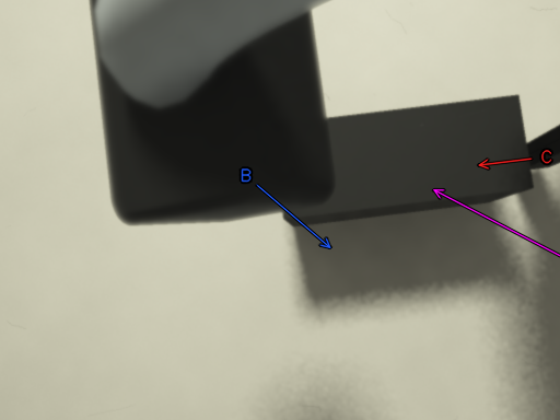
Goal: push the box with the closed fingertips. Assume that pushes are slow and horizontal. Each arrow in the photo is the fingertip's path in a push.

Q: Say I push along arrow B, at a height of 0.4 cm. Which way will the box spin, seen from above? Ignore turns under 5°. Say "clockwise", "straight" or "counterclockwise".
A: counterclockwise
